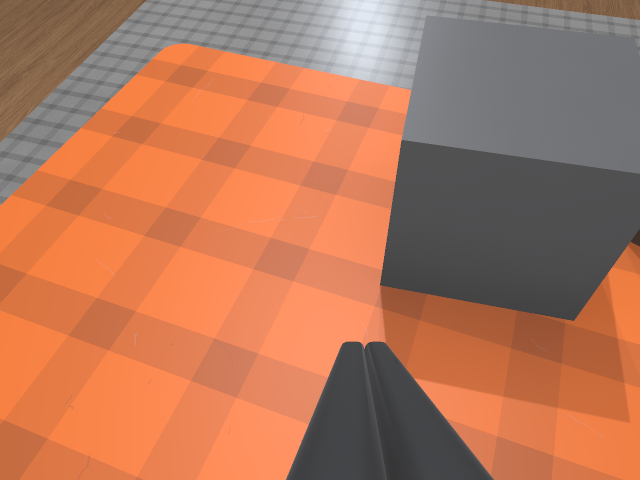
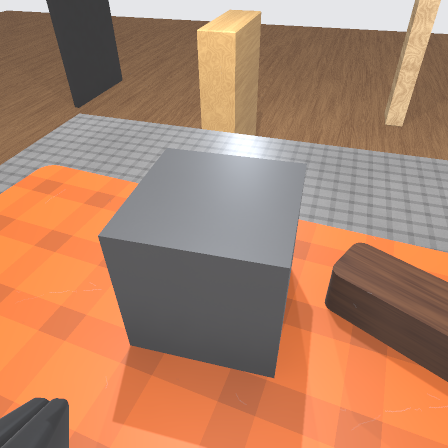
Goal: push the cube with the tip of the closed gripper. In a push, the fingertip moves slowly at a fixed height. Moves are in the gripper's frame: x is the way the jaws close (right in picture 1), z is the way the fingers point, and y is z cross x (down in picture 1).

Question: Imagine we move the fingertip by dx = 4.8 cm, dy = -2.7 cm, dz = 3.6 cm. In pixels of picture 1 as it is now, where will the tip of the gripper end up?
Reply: [512, 236]

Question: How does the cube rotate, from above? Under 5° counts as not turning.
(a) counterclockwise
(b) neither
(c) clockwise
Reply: a
